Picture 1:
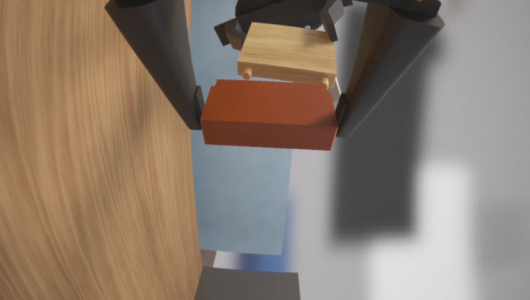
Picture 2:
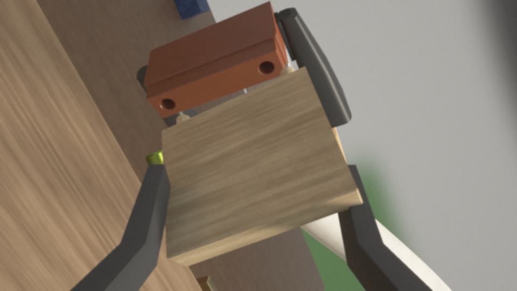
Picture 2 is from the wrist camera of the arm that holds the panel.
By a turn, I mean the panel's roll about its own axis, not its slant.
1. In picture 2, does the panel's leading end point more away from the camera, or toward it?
Away
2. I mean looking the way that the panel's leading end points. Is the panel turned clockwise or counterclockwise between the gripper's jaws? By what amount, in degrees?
23° counterclockwise
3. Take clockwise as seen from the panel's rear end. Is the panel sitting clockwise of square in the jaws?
No
